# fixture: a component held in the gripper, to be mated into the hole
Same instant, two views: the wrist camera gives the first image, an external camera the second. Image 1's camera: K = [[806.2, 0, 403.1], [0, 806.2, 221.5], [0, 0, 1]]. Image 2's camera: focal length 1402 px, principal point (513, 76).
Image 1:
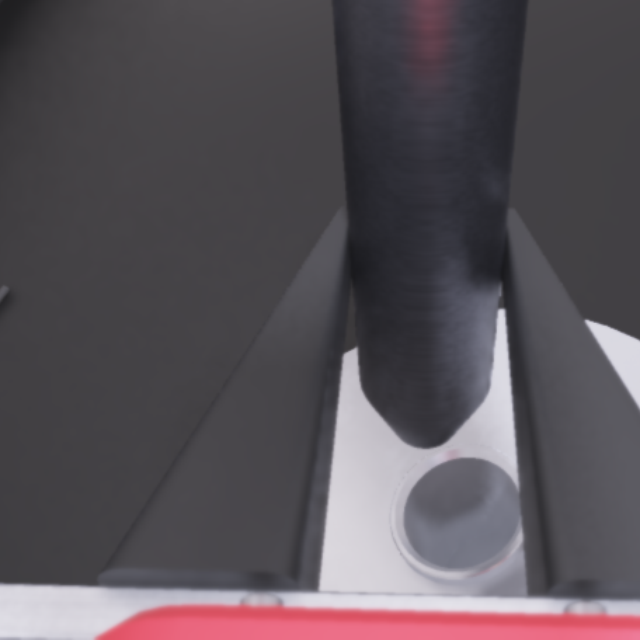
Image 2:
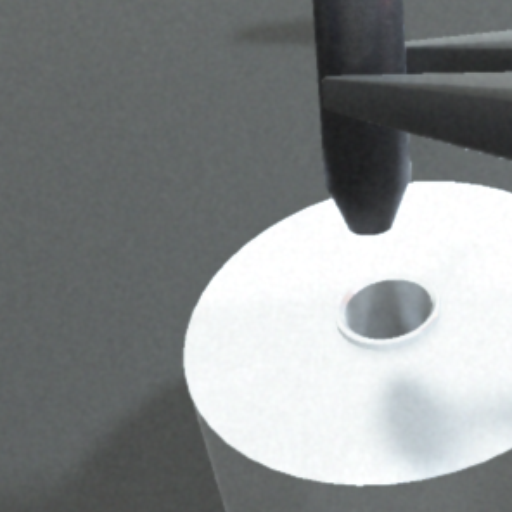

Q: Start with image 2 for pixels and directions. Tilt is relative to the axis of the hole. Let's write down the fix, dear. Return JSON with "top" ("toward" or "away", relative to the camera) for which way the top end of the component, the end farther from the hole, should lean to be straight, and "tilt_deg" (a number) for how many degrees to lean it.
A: {"top": "toward", "tilt_deg": 14}
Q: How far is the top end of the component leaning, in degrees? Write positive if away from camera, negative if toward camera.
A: +14°
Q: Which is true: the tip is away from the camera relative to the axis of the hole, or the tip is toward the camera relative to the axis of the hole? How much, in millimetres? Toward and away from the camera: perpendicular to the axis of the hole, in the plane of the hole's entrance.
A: Away, 0.5 mm
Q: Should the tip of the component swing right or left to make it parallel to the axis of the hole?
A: Right
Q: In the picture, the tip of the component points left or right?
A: left
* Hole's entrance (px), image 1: (459, 506)
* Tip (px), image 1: (424, 420)
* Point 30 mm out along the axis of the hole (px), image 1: (430, 437)
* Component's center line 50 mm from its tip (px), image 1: (426, 260)
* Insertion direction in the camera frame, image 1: [0.27, 0.74, 0.61]
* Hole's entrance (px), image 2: (387, 304)
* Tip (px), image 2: (370, 226)
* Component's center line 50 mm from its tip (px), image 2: (362, 85)
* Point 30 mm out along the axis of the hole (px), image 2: (375, 238)
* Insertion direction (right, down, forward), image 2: [0.09, 0.83, 0.55]
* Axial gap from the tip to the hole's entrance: 35.0 mm
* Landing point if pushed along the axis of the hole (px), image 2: (384, 304)
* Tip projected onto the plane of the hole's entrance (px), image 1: (459, 502)
